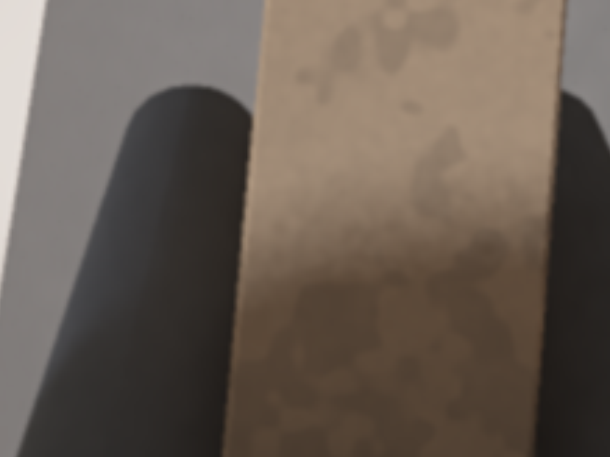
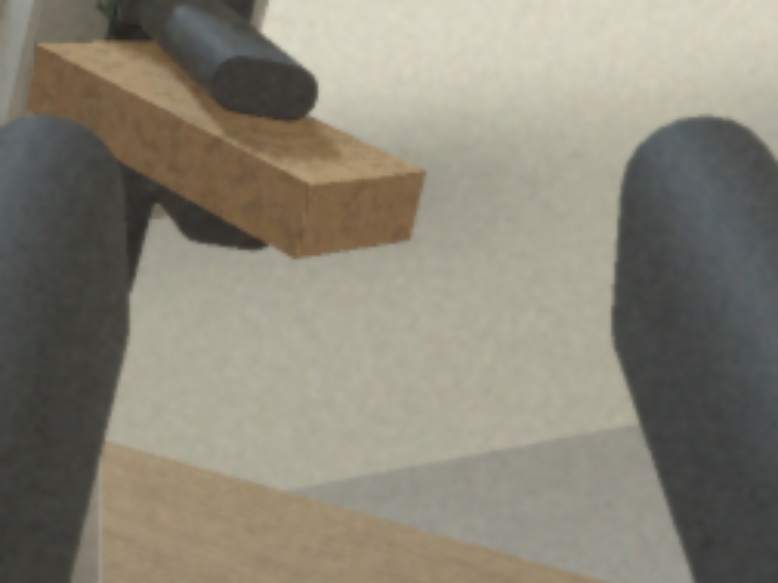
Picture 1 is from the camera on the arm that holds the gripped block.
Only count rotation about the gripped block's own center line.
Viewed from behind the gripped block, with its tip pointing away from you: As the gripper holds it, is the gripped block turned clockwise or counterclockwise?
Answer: Clockwise
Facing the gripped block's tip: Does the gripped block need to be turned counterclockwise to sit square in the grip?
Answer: No
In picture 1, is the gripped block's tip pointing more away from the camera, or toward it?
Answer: Away
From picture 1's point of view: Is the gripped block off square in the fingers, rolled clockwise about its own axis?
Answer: Yes
